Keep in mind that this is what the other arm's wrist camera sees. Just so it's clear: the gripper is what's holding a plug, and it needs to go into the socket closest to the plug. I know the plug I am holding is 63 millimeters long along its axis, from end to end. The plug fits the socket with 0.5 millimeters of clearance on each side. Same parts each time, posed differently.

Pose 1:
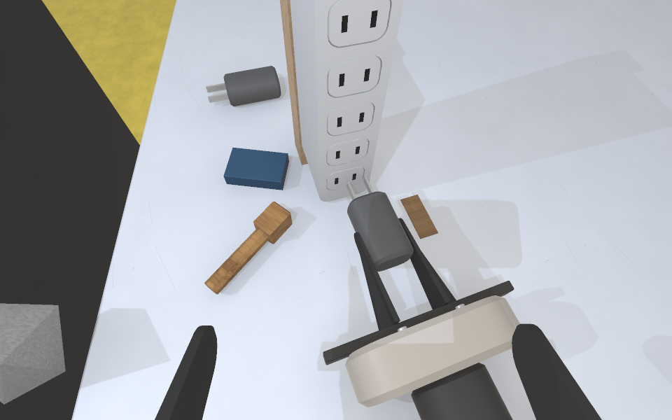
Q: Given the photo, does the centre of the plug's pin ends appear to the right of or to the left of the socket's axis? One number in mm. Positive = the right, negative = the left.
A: 6
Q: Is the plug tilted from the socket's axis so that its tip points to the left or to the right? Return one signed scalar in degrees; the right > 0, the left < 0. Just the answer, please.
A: -2
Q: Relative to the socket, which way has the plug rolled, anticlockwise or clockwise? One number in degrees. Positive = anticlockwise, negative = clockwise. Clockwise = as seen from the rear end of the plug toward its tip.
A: 0
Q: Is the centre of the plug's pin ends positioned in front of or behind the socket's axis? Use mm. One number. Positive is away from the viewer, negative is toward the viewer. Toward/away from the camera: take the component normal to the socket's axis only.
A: 5
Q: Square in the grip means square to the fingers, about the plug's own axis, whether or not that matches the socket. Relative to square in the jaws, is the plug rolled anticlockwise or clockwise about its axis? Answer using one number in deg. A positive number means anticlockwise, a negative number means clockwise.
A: 0

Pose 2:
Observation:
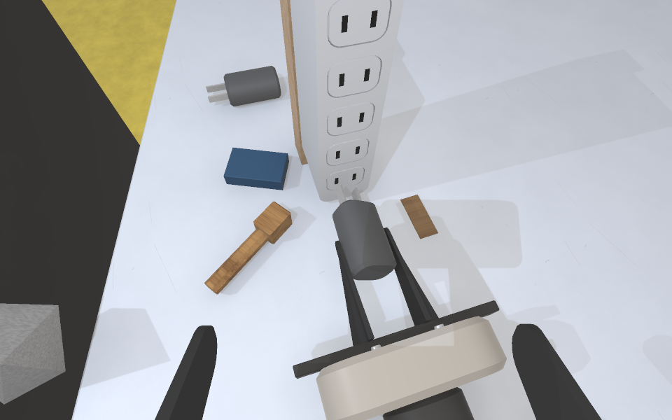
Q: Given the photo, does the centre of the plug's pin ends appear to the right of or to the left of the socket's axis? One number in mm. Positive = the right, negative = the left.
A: -2
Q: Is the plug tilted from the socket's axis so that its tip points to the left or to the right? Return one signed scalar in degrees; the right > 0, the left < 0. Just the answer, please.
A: 2
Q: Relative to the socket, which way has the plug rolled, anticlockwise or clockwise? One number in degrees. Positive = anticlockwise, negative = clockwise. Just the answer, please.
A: -29
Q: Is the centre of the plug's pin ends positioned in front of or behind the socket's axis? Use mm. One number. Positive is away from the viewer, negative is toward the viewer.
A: 1
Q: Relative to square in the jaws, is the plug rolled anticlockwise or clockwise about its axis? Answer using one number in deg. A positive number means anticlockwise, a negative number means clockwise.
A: -29

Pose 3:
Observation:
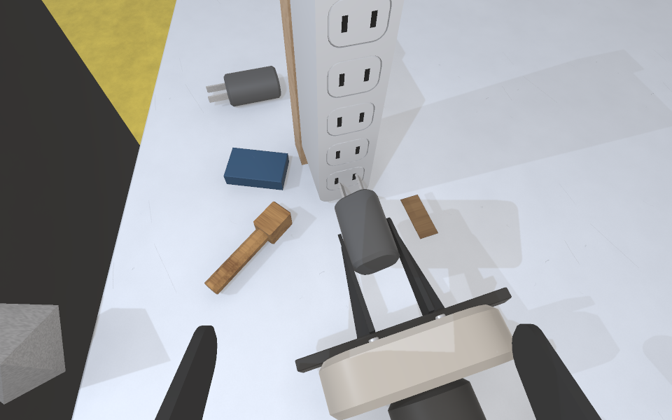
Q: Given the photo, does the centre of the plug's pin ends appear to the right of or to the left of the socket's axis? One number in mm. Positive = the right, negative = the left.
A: 2
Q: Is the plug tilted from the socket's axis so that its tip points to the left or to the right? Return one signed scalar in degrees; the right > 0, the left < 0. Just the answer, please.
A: 3
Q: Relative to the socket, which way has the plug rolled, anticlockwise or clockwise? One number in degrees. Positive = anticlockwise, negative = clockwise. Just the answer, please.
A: 26
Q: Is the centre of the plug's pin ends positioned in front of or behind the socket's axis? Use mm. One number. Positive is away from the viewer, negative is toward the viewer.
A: -5
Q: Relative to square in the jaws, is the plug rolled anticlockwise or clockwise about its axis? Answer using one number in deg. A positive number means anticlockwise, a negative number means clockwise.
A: 18

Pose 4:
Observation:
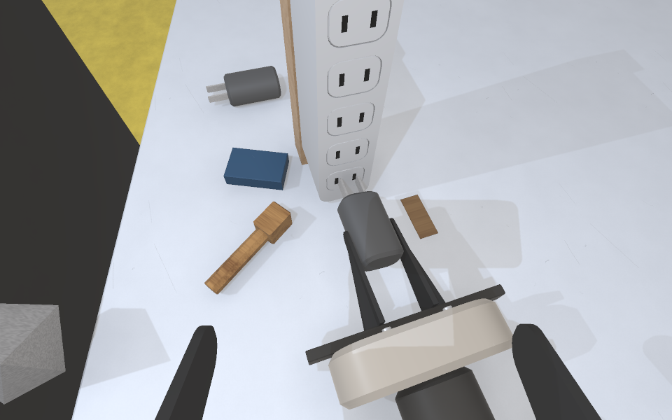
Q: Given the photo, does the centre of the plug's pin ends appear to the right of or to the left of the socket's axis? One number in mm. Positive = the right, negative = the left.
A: 2
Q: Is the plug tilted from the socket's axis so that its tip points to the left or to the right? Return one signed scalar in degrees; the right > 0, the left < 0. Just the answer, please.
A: -1
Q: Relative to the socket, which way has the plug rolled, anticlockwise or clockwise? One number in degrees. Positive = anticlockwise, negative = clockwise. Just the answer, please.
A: -11
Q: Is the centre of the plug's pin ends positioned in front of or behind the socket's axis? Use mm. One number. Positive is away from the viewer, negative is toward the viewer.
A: 1
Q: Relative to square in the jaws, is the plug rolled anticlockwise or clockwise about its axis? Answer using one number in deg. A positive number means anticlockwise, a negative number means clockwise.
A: -11
